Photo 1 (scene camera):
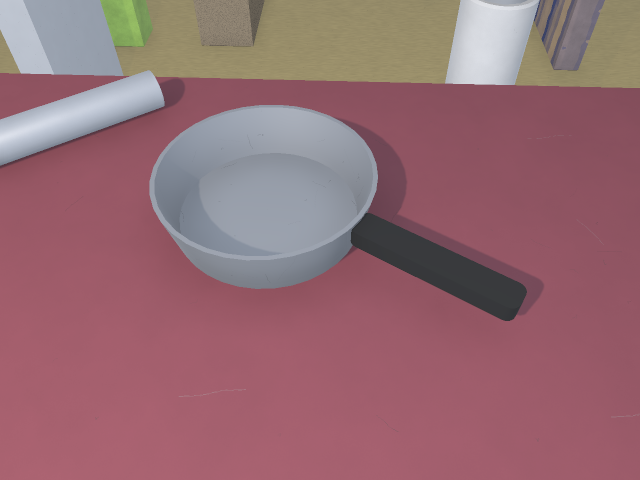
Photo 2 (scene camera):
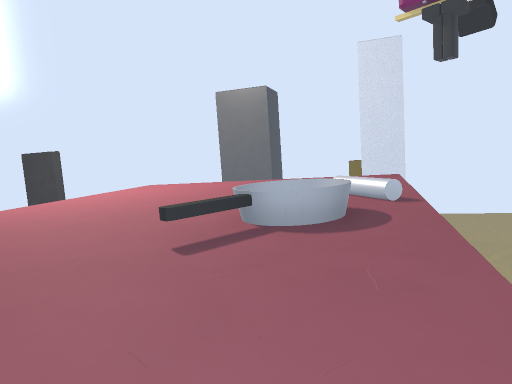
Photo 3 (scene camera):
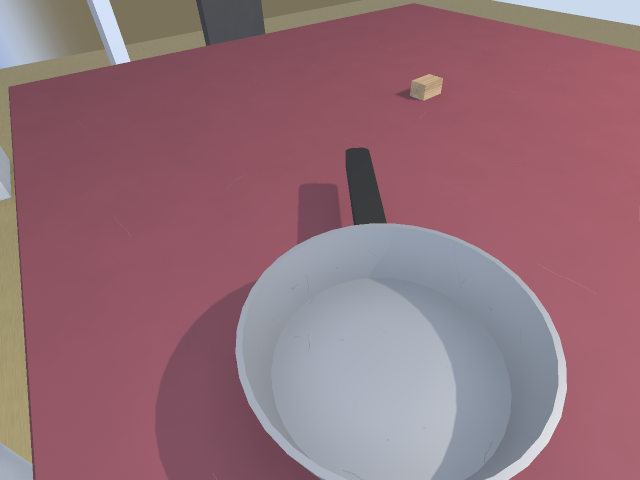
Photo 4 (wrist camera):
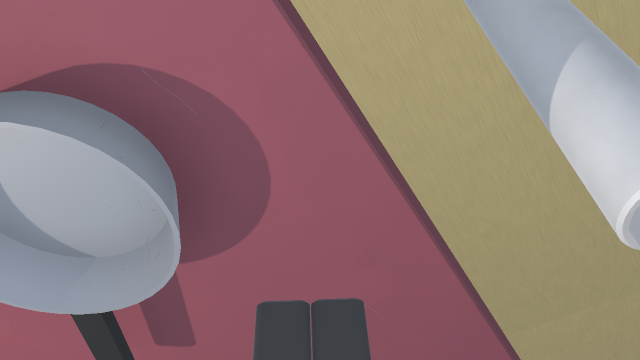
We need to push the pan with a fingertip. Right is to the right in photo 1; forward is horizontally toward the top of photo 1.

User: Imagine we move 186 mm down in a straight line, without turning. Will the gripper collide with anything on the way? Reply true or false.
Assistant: false
